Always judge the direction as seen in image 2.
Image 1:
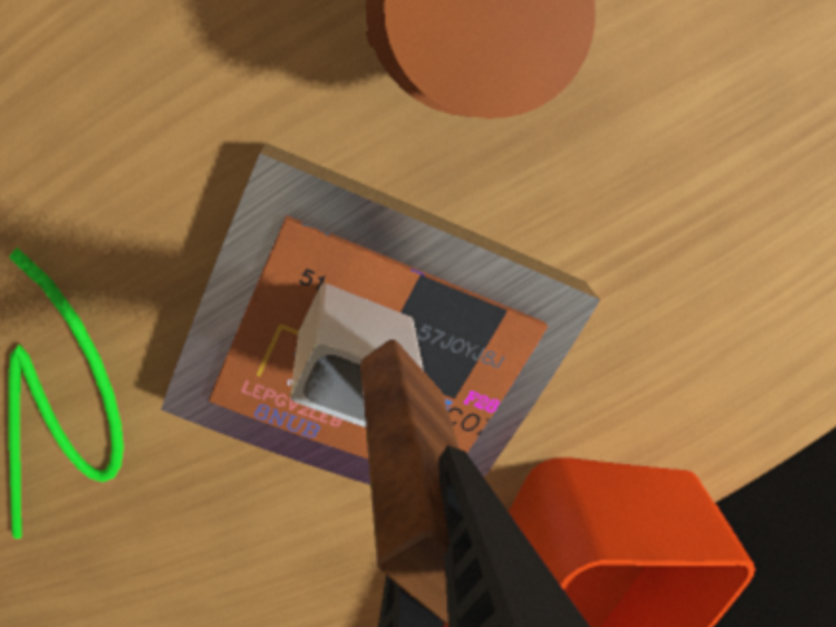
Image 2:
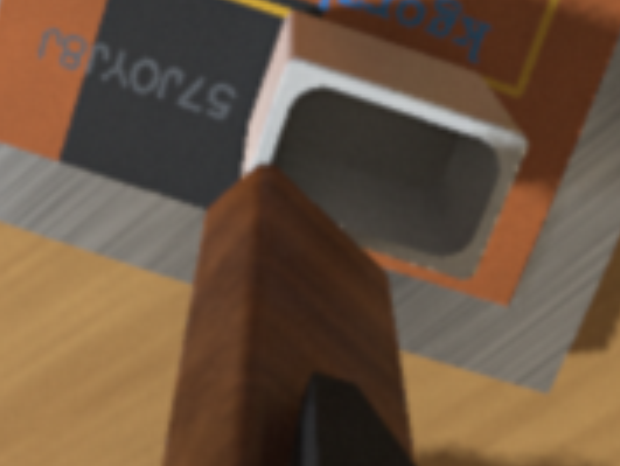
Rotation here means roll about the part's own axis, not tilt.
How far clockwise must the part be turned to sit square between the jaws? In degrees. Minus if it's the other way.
-27
